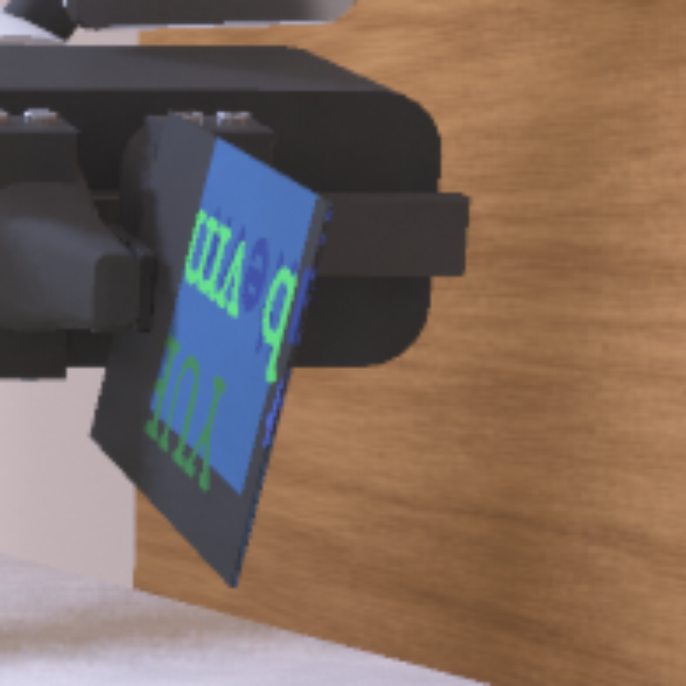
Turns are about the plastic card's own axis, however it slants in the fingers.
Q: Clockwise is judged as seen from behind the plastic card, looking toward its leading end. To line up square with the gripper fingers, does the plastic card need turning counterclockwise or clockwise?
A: clockwise
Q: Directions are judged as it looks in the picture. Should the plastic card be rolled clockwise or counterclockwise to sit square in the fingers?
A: counterclockwise
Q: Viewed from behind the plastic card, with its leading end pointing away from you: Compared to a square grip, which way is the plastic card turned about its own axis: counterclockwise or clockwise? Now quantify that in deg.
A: 11° counterclockwise
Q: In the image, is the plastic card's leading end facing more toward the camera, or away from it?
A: toward
